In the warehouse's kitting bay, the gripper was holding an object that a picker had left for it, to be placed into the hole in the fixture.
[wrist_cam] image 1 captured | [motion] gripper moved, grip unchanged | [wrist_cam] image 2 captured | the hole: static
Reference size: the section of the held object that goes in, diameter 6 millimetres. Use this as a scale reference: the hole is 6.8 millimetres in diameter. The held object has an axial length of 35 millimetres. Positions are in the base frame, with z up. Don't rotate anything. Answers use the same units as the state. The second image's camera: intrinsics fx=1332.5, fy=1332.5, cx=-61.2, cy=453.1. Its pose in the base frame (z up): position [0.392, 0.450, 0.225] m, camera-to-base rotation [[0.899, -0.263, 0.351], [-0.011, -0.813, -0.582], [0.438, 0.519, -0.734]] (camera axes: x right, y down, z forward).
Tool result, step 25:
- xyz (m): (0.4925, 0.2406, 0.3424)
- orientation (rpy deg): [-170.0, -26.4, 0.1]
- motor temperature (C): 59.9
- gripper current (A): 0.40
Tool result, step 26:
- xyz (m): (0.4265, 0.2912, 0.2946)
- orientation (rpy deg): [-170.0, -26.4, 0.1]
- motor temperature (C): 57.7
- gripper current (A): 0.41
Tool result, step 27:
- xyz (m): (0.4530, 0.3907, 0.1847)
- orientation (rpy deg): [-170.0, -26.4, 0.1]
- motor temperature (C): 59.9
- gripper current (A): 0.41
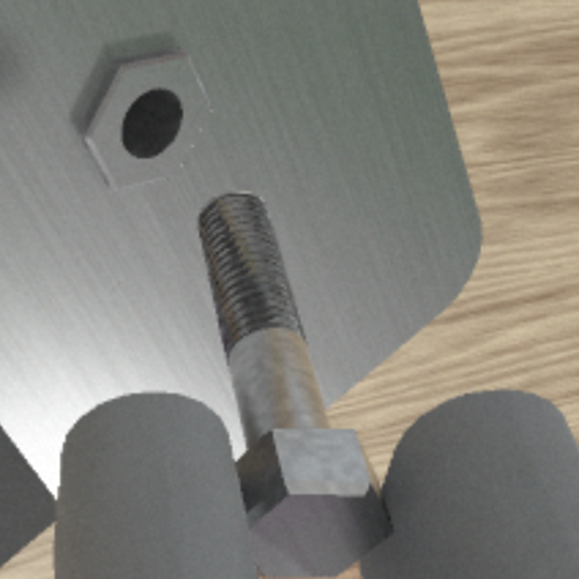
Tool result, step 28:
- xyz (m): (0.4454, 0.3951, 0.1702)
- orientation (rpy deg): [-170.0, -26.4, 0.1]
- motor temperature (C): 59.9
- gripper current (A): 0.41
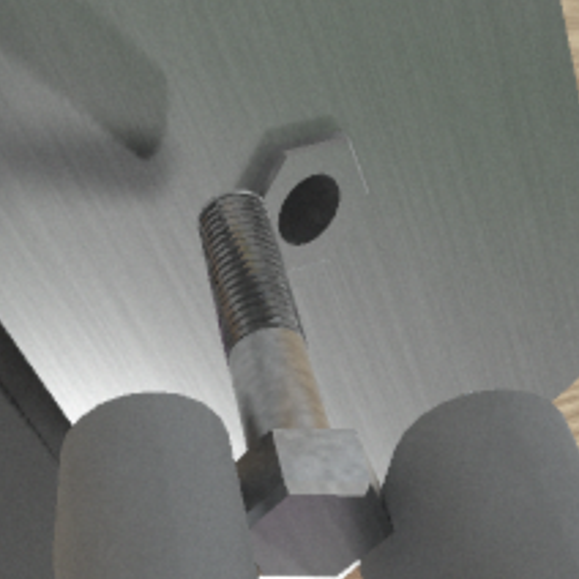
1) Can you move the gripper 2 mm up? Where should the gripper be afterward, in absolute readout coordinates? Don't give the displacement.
(0.4454, 0.3951, 0.1722)
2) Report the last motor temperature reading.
59.9 C
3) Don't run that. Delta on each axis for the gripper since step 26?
(0.0189, 0.1039, -0.1244)
